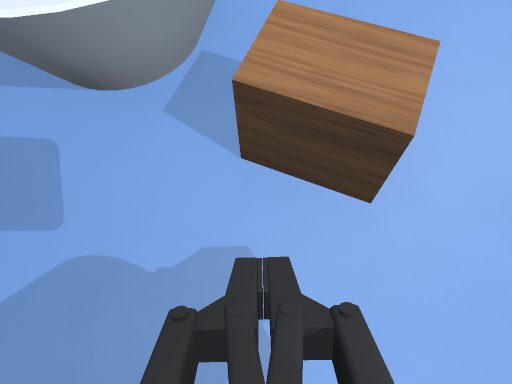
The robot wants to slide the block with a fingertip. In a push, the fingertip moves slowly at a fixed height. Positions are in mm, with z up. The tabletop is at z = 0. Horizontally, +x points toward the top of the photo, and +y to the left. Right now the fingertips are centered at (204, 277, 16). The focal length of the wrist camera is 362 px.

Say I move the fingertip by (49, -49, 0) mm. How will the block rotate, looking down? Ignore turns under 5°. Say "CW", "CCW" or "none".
CCW
